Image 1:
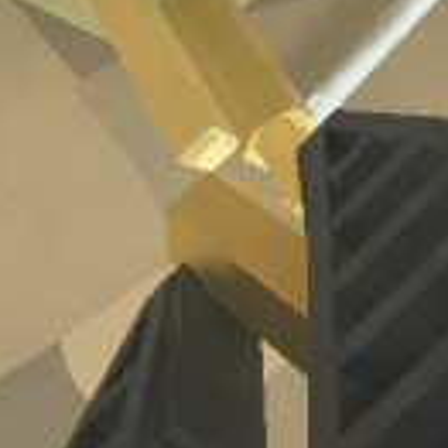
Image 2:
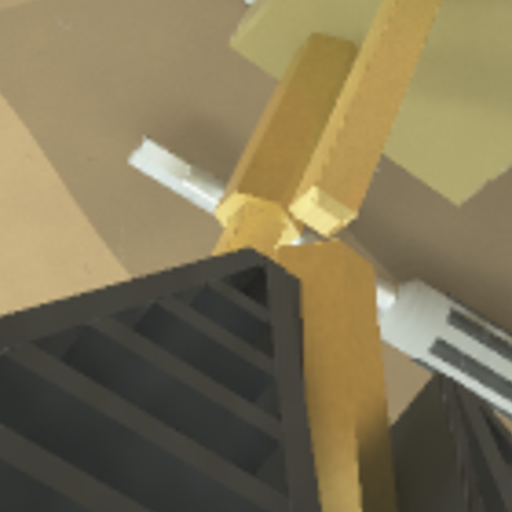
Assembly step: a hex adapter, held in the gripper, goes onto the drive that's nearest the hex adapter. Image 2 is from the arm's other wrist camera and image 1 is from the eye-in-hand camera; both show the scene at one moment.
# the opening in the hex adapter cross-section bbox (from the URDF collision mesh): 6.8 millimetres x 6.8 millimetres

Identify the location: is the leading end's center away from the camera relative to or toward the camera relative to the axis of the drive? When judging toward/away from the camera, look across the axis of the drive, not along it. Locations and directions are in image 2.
Toward

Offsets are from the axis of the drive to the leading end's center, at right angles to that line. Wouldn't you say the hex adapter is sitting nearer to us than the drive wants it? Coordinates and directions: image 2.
Yes

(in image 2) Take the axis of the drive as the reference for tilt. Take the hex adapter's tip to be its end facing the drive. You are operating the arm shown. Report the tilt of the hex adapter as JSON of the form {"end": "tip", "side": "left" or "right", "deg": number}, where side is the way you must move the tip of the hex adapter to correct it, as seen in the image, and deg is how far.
{"end": "tip", "side": "right", "deg": 22}

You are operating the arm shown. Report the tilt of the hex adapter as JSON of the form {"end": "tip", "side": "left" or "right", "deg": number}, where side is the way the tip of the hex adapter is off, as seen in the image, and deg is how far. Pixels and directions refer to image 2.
{"end": "tip", "side": "left", "deg": 22}
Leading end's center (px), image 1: (207, 219)
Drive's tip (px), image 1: (212, 157)
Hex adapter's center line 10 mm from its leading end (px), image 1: (256, 256)
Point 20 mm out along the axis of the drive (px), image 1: (281, 274)
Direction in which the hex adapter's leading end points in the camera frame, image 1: [-0.64, -0.24, 0.73]
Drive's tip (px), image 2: (319, 220)
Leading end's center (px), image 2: (313, 270)
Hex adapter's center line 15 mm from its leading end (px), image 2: (321, 398)
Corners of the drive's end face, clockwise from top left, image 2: (290, 217), (312, 198), (348, 222), (325, 240)
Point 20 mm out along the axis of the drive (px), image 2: (261, 356)
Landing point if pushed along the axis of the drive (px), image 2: (348, 185)
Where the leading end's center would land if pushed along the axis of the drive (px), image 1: (166, 144)

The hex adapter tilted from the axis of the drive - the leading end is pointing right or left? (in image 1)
Left

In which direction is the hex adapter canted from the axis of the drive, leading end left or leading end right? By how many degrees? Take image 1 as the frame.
16° left

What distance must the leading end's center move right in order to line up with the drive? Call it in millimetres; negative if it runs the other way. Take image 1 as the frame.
4.2
